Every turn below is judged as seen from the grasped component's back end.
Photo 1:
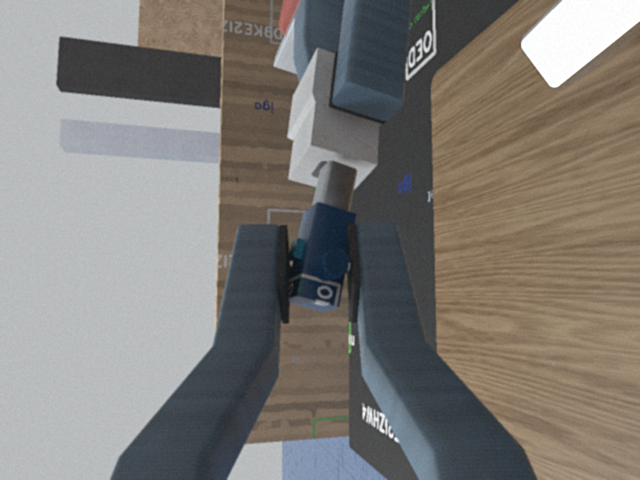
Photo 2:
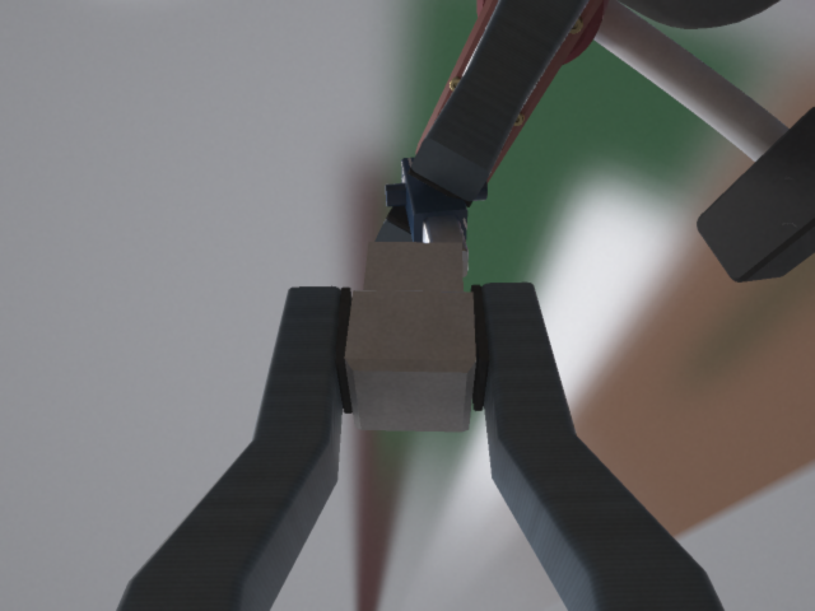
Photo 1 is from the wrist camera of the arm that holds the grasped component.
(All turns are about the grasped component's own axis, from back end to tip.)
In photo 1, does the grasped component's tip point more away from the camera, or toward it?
Away

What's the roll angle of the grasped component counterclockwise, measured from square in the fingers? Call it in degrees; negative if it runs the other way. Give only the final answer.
-20
